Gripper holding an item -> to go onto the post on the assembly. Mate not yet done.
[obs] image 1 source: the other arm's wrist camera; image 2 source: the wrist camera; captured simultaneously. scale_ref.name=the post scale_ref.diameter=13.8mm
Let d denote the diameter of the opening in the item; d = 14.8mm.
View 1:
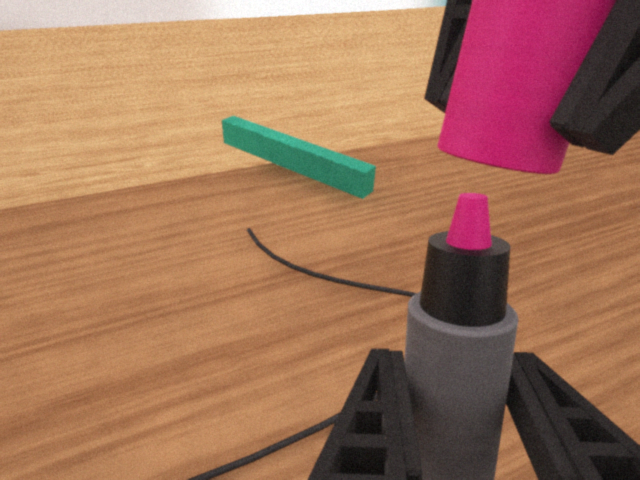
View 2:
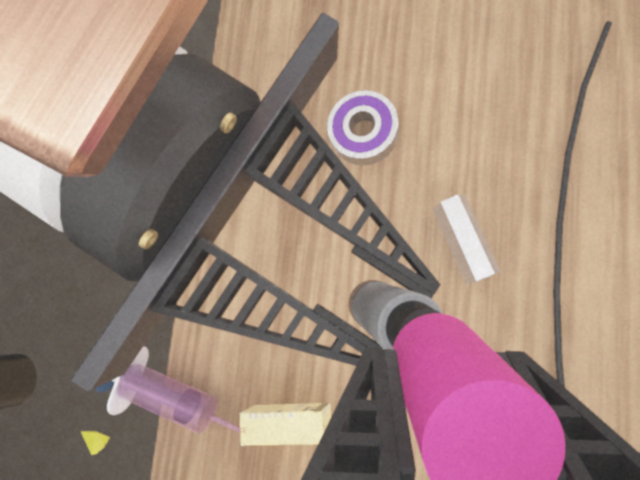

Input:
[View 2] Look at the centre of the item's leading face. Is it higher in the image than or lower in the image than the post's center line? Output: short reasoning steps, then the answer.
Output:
Leading end at (436, 356), post at (437, 342)
Gap along the axis ≈ 5.8 mm
Pushed straight on, it lands at (427, 350)
Its miss has a component of 7.5 px down in the image
Scale that way ≈ 4.8 px/mm
Offset = 7.5 / 4.8 = 1.6 mm
Answer: lower

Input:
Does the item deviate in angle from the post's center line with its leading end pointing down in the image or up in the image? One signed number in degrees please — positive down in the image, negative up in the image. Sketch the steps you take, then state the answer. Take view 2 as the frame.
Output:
Leading end at (436, 356)
30 mm back along its center line: (483, 433)
If it were straight, that would be at (509, 407)
The difference has a component of 26.1 px down in the image
At about 7.72 px/mm, that's 26.1 / 7.72 = 3.4 mm
Its rear end leans asin(3.4 / 30) = 7° that way, so its leading end points up in the image
Answer: -7

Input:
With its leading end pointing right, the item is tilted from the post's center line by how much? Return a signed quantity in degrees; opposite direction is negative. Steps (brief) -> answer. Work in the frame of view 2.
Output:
Leading end at (436, 356)
30 mm back along its center line: (483, 433)
If it were straight, that would be at (509, 407)
The difference has a component of 25.5 px left
At about 7.4 px/mm, that's 25.5 / 7.4 = 3.4 mm
Its rear end leans asin(3.4 / 30) = 7° that way, so its leading end points right
Answer: 7
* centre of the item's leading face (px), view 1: (495, 159)
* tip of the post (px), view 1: (473, 195)
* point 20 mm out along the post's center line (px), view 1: (488, 55)
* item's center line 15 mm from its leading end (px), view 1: (527, 50)
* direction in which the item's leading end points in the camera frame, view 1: [-0.15, 0.92, 0.35]
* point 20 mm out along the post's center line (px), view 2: (476, 365)
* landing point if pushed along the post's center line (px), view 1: (491, 197)

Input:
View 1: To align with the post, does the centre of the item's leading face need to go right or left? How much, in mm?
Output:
left, 2.6 mm

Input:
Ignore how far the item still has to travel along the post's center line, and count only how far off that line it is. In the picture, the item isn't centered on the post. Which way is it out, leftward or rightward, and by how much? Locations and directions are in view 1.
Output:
Rightward, 2.6 mm
